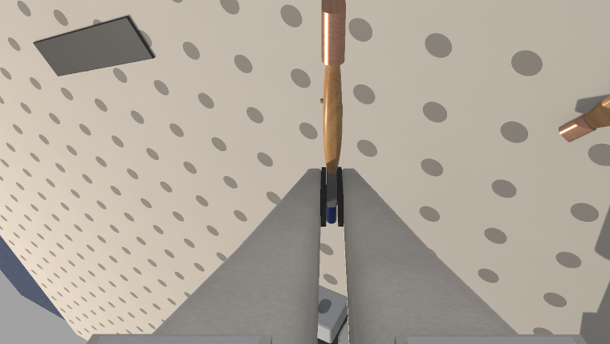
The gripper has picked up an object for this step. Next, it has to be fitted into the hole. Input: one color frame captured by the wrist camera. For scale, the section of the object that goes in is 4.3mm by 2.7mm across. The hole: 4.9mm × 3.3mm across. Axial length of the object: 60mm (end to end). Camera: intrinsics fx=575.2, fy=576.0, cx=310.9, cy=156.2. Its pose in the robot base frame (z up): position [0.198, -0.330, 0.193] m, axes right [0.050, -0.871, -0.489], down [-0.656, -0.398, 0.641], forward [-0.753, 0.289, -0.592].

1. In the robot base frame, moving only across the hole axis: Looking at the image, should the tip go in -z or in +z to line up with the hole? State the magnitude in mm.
+z, 10 mm
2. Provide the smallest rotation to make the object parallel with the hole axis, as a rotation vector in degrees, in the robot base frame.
[0, -2, 0]
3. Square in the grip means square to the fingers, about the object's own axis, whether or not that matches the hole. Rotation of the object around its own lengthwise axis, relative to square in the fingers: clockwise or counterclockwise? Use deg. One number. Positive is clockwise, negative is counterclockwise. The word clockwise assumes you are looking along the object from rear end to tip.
0
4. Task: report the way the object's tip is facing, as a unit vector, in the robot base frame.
[-0.99, -0.12, 0.09]
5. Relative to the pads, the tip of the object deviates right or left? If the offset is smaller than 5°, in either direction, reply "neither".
neither
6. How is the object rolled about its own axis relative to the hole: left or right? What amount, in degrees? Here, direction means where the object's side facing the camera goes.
Right, 26°
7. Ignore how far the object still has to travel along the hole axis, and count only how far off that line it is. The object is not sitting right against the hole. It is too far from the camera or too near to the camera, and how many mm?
Too far from the camera, by 10 mm.
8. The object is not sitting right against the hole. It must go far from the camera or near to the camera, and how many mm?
Near to the camera, by 10 mm.
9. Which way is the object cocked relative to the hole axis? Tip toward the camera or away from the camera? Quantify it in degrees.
Toward, 2°
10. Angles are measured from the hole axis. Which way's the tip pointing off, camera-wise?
Toward the camera.
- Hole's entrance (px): (324, 306)
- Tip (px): (331, 217)
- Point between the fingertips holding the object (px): (331, 180)
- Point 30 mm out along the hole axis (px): (322, 238)
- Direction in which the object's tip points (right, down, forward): [0.02, 0.75, 0.66]
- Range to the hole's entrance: 16.6 cm
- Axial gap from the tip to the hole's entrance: 26 mm
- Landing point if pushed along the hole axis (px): (332, 276)
